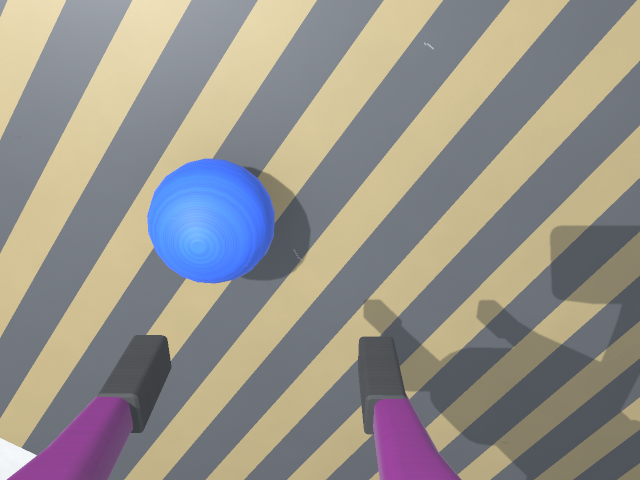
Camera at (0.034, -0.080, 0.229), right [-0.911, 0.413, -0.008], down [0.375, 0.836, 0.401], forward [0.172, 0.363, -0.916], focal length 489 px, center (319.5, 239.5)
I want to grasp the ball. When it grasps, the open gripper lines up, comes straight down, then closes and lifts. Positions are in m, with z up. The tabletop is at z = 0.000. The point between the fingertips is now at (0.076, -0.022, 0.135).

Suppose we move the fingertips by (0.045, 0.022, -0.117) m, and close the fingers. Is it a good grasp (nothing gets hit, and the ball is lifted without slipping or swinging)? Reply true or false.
false

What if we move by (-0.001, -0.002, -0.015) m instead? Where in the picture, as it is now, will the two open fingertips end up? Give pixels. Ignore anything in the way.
(188, 309) and (357, 310)

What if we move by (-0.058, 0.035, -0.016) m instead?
(440, 340) and (605, 341)

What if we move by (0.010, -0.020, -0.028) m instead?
(132, 246) and (291, 247)

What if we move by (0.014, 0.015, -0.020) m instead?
(175, 364) and (328, 365)

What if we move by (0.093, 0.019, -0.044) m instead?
(12, 404) and (133, 405)

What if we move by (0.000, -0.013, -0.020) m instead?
(166, 267) and (334, 268)

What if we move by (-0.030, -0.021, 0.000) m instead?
(241, 228) and (453, 229)

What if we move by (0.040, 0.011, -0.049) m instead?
(128, 326) and (254, 327)
